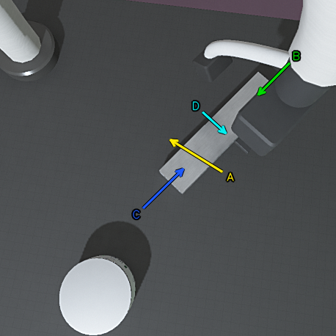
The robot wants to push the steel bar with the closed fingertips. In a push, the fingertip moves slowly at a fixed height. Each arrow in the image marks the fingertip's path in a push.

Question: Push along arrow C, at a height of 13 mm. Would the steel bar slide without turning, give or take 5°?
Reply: Yes
